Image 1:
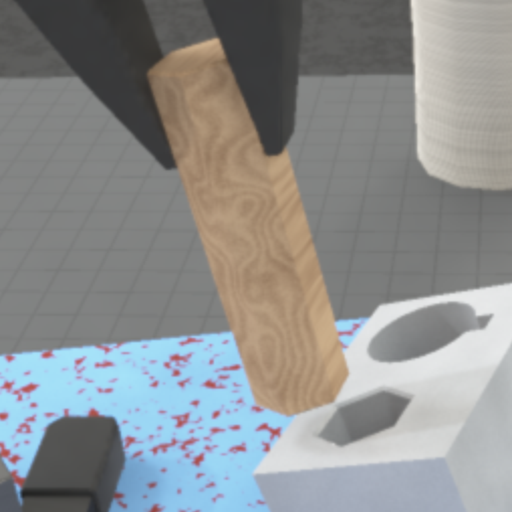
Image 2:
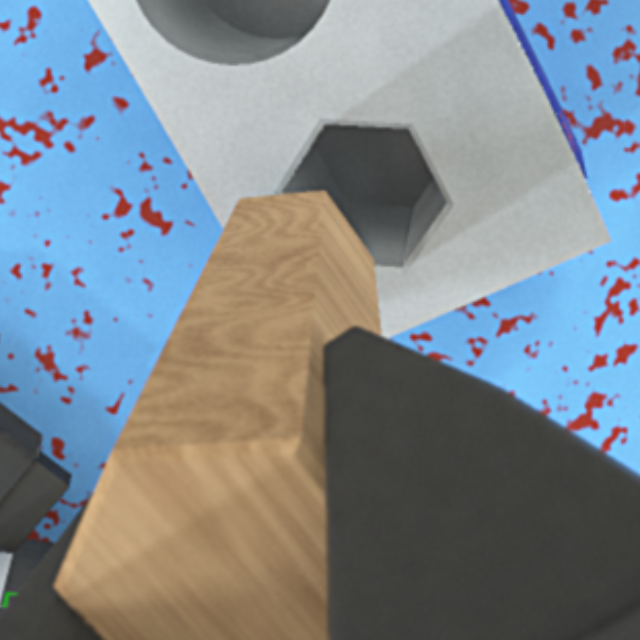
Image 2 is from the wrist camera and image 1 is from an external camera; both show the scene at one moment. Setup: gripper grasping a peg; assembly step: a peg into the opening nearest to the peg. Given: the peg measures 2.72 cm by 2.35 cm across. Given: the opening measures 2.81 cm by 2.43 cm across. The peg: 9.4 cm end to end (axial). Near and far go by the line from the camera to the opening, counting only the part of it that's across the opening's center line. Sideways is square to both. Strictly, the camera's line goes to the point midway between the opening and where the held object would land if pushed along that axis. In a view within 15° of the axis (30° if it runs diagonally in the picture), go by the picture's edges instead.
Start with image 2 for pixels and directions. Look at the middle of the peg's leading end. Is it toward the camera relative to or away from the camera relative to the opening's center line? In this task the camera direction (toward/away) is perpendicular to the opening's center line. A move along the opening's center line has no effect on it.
Away

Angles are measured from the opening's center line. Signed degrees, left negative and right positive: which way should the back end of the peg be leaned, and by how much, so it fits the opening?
-4°

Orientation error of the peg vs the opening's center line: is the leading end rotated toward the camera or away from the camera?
Away

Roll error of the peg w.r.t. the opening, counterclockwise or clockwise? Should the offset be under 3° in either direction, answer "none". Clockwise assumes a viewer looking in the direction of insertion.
Counterclockwise
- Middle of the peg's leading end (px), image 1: [303, 392]
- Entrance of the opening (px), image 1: [363, 415]
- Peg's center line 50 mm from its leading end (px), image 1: [252, 225]
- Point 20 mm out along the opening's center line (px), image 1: [336, 353]
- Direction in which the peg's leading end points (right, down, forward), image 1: [0.23, 0.82, 0.52]
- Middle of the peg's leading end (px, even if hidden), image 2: [289, 264]
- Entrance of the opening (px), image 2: [363, 198]
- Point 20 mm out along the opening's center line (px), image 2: [350, 233]
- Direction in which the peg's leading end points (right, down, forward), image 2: [0.11, -0.36, 0.93]
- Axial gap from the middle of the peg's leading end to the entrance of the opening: 10.9 mm
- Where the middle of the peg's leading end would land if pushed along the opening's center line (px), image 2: [300, 243]
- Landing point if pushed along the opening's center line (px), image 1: [318, 424]
